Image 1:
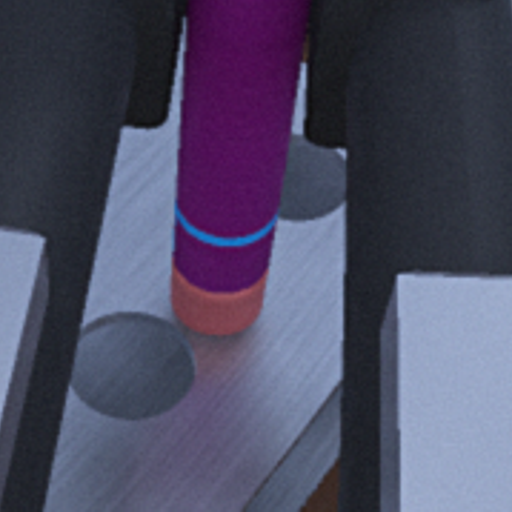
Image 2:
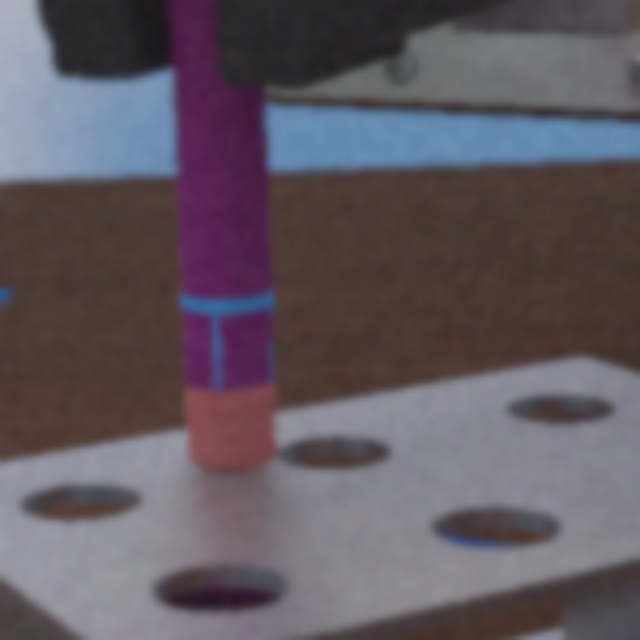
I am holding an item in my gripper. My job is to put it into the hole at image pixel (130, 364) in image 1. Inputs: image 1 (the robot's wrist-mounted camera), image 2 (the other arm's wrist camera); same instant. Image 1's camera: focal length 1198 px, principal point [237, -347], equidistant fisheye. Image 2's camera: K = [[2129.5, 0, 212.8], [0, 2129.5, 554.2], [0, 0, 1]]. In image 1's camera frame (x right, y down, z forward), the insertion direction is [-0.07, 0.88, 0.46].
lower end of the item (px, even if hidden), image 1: [216, 301]
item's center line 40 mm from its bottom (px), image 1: [245, 38]
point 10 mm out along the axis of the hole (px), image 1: [130, 315]
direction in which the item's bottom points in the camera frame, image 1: [-0.07, 0.88, 0.46]
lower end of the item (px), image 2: [232, 463]
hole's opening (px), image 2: [333, 452]
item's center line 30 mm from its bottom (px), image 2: [222, 183]
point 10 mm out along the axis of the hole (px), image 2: [332, 363]
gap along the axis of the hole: 0.2 mm
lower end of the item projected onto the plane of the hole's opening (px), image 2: [232, 464]
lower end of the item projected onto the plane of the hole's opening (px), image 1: [216, 302]
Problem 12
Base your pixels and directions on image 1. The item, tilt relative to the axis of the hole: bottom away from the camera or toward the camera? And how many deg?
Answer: 0°
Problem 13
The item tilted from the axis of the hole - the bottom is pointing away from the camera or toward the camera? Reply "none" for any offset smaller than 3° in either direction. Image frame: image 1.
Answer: none
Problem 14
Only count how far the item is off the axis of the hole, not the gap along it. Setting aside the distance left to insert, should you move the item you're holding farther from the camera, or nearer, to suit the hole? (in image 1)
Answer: Nearer
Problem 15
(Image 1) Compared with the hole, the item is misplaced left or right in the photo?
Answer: Right
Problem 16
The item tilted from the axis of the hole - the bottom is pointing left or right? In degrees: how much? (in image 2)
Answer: 0°
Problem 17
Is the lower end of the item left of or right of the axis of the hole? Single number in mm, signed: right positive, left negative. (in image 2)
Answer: -10.9
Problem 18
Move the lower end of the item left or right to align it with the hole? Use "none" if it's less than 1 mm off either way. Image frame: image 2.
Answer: right
